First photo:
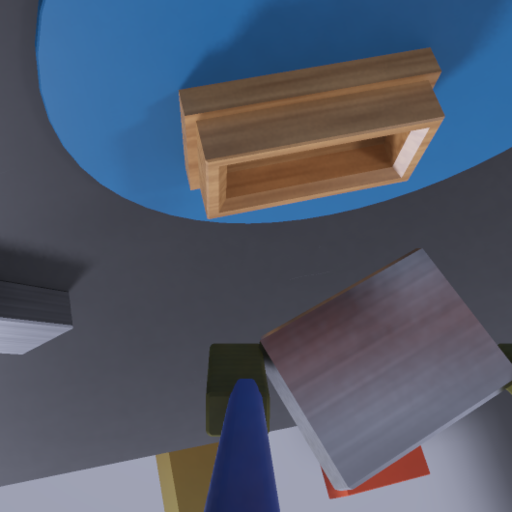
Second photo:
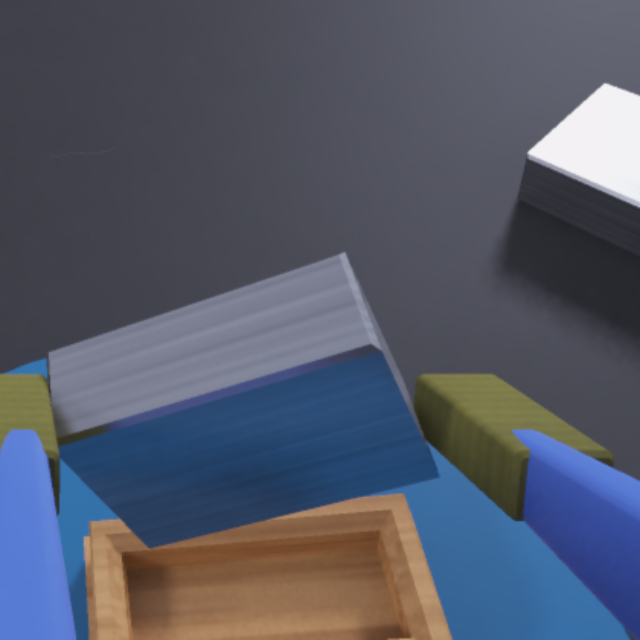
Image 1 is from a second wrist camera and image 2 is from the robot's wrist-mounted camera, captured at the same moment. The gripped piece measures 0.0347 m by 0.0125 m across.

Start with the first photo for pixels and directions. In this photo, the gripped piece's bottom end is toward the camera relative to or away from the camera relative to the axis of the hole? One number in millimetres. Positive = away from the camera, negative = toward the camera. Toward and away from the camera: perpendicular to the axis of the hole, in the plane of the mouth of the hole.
2.1
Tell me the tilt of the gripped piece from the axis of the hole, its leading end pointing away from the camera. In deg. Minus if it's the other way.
-5
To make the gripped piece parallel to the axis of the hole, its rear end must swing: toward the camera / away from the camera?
toward
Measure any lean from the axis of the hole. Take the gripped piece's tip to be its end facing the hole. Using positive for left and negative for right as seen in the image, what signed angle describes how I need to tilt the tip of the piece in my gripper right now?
-16°
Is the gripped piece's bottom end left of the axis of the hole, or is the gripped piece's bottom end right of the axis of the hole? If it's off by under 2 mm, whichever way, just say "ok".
left
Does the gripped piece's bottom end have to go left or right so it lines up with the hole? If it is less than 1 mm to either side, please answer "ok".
right
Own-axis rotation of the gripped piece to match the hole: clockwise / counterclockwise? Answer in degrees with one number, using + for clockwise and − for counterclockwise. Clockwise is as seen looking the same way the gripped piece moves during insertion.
1
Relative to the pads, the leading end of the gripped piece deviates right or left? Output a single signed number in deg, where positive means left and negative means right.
30
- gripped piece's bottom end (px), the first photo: (335, 300)
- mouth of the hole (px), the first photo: (318, 172)
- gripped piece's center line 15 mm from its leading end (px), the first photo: (383, 371)
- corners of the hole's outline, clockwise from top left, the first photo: (229, 170), (416, 135), (395, 174), (228, 206)
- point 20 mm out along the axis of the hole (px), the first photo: (349, 263)
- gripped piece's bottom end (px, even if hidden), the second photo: (276, 469)
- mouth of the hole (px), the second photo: (256, 586)
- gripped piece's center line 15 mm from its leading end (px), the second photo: (235, 408)
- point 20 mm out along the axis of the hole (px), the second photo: (252, 518)
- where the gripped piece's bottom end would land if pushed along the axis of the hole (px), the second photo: (279, 561)
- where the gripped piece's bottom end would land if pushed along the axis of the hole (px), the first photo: (298, 184)
